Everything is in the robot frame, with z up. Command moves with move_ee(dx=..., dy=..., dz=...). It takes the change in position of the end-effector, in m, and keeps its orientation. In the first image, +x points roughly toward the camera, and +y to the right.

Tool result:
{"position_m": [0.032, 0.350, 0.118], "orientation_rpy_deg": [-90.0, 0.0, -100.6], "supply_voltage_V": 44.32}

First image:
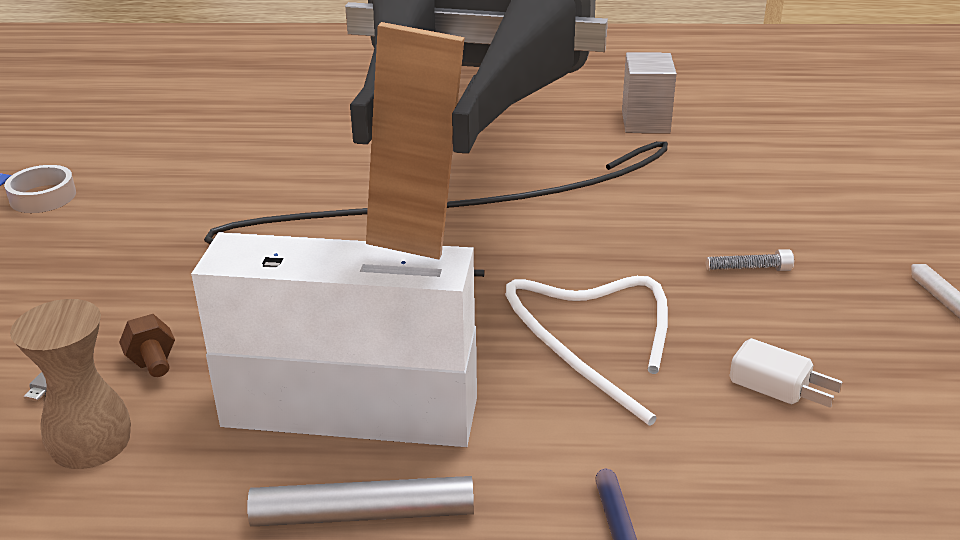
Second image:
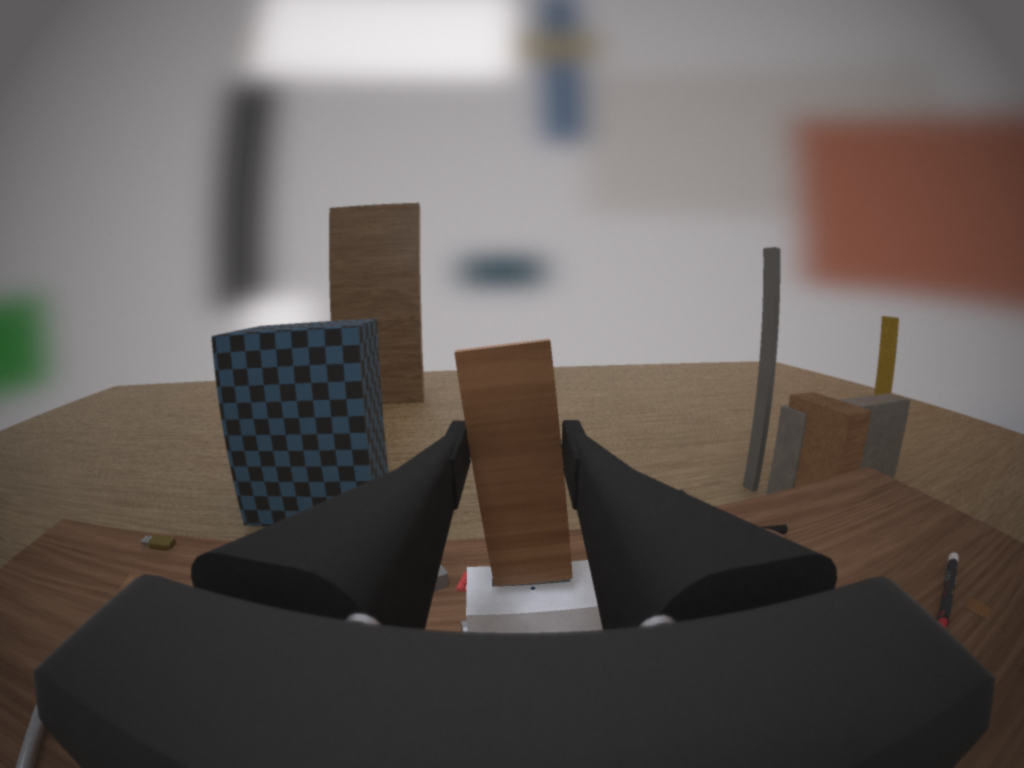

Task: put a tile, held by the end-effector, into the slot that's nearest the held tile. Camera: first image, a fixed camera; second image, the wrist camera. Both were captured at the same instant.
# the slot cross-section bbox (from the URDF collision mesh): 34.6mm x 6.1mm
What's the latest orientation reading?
[-90.0, 0.0, -100.6]
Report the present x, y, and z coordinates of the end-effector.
[0.032, 0.350, 0.118]
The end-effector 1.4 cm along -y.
move_ee(dx=0.000, dy=-0.014, dz=0.000)
